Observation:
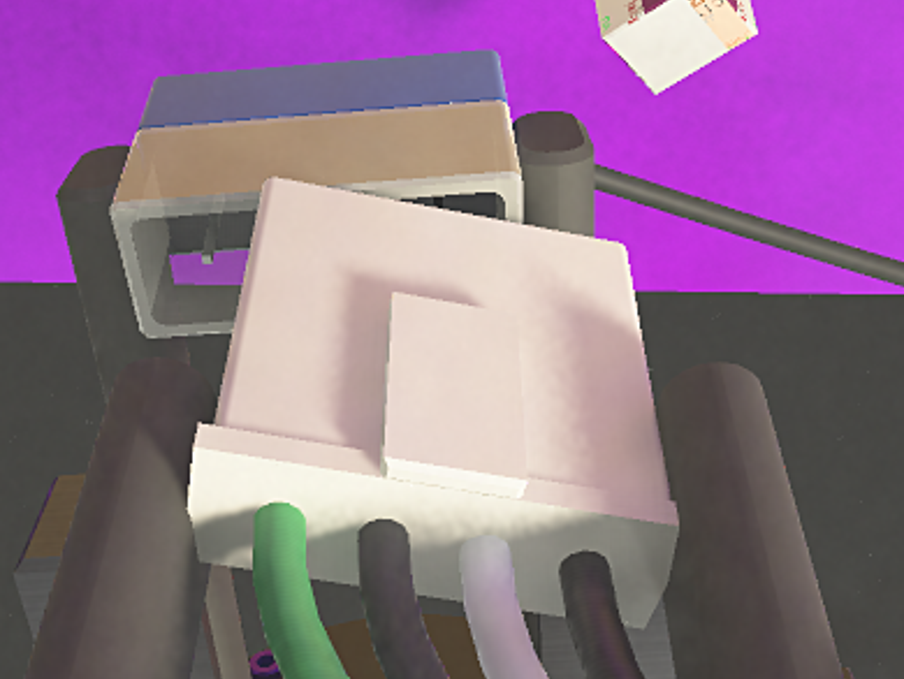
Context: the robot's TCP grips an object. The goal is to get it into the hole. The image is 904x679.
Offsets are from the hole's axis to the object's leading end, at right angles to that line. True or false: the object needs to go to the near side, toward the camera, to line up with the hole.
False

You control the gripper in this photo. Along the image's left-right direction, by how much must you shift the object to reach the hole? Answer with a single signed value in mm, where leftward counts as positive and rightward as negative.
+8.6 mm

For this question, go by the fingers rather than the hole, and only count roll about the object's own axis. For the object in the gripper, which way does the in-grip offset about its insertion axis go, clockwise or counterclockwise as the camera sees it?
clockwise

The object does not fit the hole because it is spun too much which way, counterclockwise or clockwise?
clockwise

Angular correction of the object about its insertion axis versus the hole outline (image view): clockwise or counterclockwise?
counterclockwise

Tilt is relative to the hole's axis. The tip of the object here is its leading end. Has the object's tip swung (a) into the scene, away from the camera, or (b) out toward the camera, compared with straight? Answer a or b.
b

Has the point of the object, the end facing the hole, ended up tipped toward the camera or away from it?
Toward the camera

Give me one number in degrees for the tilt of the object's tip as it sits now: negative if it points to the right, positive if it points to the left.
-2°

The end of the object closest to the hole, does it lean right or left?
It leans right.

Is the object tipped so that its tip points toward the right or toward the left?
Its tip points toward the right.
